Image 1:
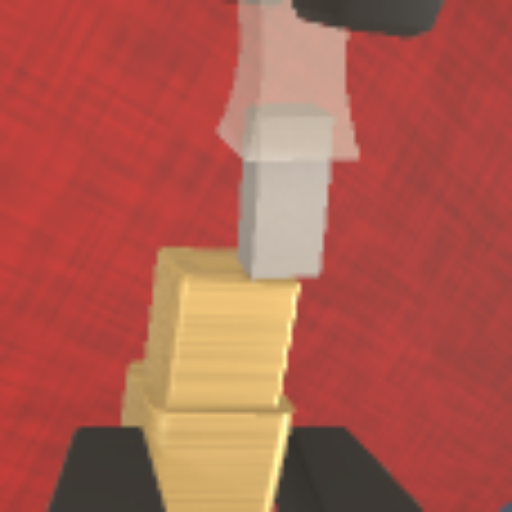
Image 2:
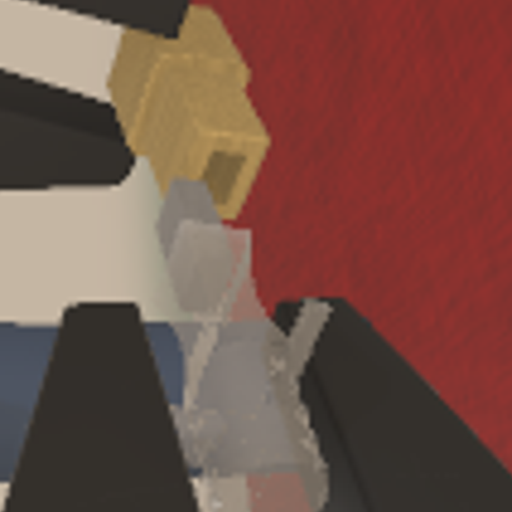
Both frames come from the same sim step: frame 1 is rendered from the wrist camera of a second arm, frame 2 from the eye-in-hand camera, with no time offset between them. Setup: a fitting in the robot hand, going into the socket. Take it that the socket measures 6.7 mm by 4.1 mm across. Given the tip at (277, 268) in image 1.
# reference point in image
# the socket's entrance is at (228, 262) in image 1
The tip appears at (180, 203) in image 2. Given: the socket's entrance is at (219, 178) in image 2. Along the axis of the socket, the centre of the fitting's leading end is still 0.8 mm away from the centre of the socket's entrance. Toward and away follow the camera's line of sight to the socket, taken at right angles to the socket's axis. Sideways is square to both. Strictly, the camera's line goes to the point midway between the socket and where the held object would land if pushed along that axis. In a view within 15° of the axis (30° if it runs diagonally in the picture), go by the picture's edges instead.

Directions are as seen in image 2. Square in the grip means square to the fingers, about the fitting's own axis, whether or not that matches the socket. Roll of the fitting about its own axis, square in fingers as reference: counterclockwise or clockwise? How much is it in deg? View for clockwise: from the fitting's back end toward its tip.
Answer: Clockwise, 7°

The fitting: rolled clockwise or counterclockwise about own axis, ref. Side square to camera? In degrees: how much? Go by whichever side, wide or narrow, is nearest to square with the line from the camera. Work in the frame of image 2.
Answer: Clockwise, 33°

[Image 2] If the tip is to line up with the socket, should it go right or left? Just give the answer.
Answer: Right

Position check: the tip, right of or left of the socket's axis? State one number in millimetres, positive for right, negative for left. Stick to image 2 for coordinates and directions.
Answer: -4.9

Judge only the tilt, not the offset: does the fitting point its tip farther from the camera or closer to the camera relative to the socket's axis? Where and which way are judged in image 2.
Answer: Farther

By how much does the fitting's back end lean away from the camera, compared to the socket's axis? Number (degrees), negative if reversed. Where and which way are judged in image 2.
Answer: -8
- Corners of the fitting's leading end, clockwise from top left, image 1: (236, 261), (302, 257), (319, 275), (251, 280)
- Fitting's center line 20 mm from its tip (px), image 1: (292, 39)
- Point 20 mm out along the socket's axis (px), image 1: (253, 36)
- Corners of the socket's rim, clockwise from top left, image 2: (212, 150), (247, 155), (225, 205), (191, 201)
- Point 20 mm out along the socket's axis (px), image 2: (276, 317)
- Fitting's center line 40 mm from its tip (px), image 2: (269, 493)
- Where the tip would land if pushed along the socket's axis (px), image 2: (178, 198)
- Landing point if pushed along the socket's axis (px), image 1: (276, 278)

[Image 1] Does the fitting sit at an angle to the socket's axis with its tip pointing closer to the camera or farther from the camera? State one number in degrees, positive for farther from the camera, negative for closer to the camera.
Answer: 7

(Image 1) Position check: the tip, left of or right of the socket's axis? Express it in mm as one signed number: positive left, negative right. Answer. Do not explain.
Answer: -4.4

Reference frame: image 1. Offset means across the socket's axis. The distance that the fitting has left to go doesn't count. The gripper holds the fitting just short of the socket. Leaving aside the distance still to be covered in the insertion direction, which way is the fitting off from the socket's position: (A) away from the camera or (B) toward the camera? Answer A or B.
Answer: B

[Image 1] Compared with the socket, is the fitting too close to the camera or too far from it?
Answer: Too close
